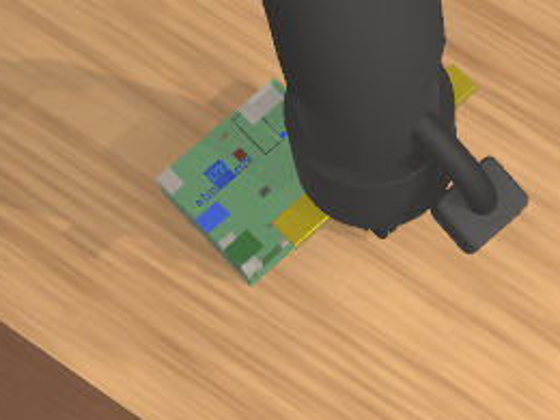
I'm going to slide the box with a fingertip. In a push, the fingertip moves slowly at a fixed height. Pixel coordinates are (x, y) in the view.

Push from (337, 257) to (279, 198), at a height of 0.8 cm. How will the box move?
It slides along with almost no turn.
